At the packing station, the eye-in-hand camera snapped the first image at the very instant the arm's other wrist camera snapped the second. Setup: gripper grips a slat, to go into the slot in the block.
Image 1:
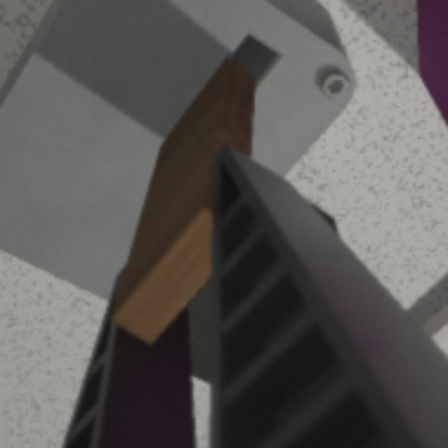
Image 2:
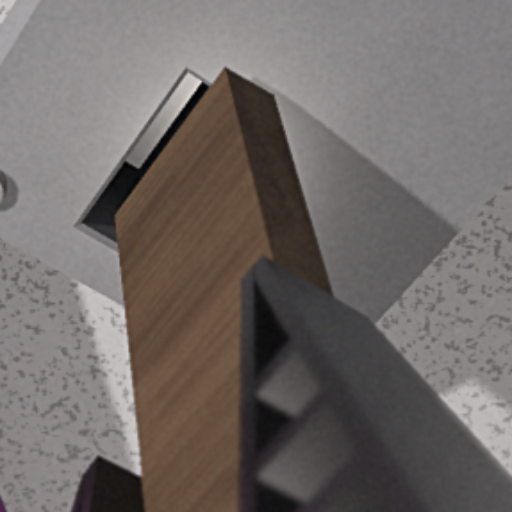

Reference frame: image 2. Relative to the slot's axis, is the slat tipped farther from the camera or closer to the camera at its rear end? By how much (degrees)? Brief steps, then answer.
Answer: If it were straight, the slat would be seen about 27° from end-on
It's seen about 33° from end-on
Its rear end leans 33 - 27 = 6° farther from the camera, so its tip points closer to the camera
Answer: 6 degrees farther
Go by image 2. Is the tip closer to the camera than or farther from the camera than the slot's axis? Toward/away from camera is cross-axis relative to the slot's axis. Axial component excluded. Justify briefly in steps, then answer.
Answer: Image 2: tip at [192, 156], slot at [158, 169]
Image 1: tip at [206, 112], slot at [226, 91]
Let g be the gap along the axis, d the offset away from image 2's camera, and s the offset to the right in image 2
s ≈ 3.8 mm
In image 2 it looks -1.7 mm out along the axis: 0.46 g + 0.89 d - 0.02 s = -1.7
In image 1 it looks 3.4 mm out along the axis: 0.46 g - 0.88 d - 0.14 s = 3.4
Solving: g = 2.5 mm, d = -3.1 mm
Answer: closer
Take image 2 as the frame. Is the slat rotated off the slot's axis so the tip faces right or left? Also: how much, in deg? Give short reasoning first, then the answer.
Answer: Tip at [192, 156]
30 mm back along its center line: [224, 324]
If it were straight, that would be at [191, 301]
The difference has a component of 34.1 px right
At about 10.41 px/mm, that's 34.1 / 10.41 = 3.3 mm
Its rear end leans asin(3.3 / 30) = 6° that way, so its tip points left
Answer: 6 degrees left
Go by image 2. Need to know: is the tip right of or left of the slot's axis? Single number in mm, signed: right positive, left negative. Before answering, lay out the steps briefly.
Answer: Tip at [192, 156], slot at [158, 169]
Gap along the axis ≈ 2.6 mm
Pushed straight in, it lands at [192, 145]
Its miss has a component of 32.5 px right
Scale that way ≈ 8.6 px/mm
Offset = 32.5 / 8.6 = 3.8 mm
Answer: 3.8
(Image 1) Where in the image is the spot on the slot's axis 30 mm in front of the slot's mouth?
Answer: [236, 177]
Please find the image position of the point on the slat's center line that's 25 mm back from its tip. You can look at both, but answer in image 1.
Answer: [195, 171]
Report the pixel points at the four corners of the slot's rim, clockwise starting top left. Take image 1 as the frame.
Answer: [247, 34], [279, 55], [208, 143], [177, 125]
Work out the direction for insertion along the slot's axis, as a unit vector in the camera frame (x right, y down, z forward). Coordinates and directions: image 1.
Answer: [-0.01, -0.59, 0.81]
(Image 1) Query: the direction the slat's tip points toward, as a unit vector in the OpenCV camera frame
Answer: [0.09, -0.51, 0.86]
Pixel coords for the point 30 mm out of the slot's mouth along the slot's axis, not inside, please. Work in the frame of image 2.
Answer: [151, 312]
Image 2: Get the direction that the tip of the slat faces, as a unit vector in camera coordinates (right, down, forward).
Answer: [-0.11, -0.66, 0.74]
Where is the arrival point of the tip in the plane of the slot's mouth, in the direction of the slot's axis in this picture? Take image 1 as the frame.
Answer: [206, 105]
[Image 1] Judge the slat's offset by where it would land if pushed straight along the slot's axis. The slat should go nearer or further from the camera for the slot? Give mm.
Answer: Nearer, 2.6 mm.
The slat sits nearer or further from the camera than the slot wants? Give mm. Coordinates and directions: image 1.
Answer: Further, 2.6 mm.
